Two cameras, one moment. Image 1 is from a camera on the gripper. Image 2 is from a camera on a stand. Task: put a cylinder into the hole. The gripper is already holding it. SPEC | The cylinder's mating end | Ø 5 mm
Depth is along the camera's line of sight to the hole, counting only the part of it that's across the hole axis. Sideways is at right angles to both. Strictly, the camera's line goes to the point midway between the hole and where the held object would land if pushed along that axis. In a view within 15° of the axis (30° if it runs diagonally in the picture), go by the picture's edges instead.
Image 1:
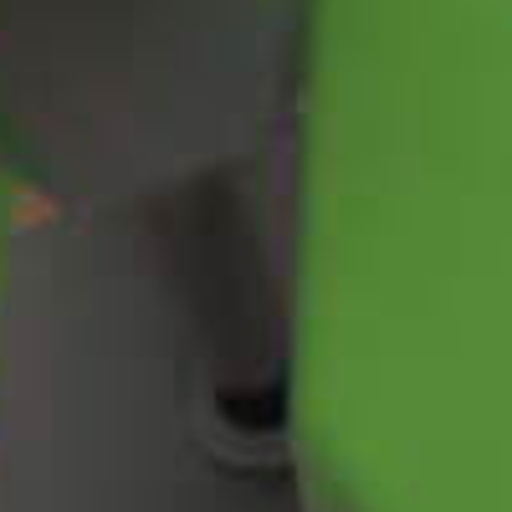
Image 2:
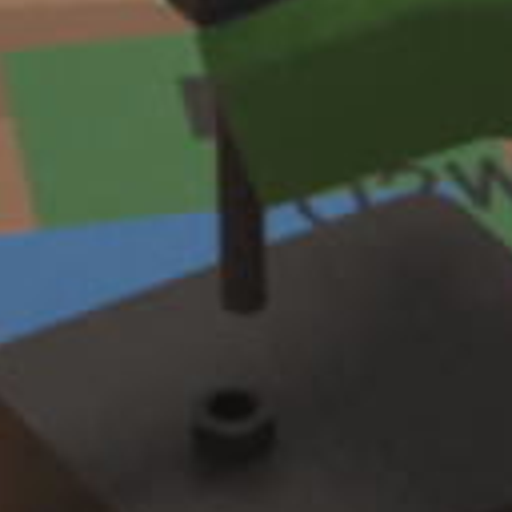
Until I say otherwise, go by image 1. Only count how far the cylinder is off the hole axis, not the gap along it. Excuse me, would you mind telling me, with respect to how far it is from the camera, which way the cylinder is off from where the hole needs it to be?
Too near the camera
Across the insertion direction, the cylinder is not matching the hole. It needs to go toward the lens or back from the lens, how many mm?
Back from the lens, 1.8 mm.
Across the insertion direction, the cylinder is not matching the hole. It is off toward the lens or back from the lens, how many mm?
Toward the lens, 1.8 mm.
